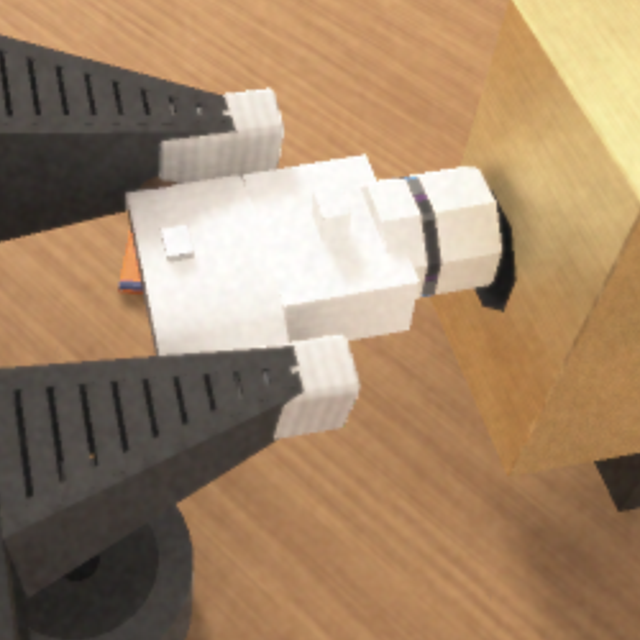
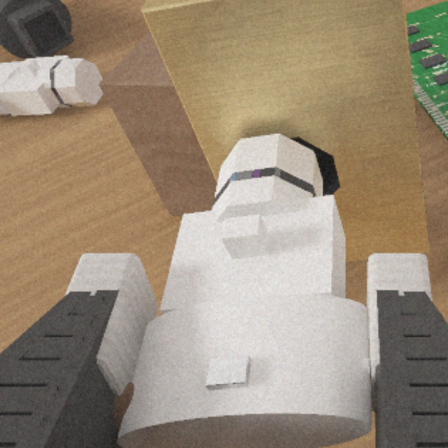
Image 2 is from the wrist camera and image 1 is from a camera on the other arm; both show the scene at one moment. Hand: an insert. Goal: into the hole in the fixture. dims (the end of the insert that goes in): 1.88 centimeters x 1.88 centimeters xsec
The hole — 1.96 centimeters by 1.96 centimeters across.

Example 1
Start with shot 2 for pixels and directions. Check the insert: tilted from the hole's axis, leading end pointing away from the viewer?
no
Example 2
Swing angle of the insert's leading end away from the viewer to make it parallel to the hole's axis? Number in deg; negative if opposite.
+3
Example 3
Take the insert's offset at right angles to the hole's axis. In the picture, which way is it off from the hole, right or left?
left
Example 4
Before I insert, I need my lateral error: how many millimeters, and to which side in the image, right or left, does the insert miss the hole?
4 mm, left
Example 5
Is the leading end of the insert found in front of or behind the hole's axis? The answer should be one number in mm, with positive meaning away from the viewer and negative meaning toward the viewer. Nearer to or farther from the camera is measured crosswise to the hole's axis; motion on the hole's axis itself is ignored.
-3
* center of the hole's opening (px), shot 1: (487, 249)
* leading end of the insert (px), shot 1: (477, 224)
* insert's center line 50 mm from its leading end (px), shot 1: (171, 277)
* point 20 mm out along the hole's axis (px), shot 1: (369, 267)
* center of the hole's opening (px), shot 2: (290, 178)
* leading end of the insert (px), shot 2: (273, 170)
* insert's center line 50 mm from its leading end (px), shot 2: (245, 405)
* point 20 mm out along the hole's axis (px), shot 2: (282, 249)
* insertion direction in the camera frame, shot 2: [0.00, -0.74, 0.68]
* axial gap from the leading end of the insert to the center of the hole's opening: 2 mm
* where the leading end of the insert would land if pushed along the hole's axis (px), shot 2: (273, 165)
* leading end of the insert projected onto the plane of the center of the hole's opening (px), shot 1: (487, 223)
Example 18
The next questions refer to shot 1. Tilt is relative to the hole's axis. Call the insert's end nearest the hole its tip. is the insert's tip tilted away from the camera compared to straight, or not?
no
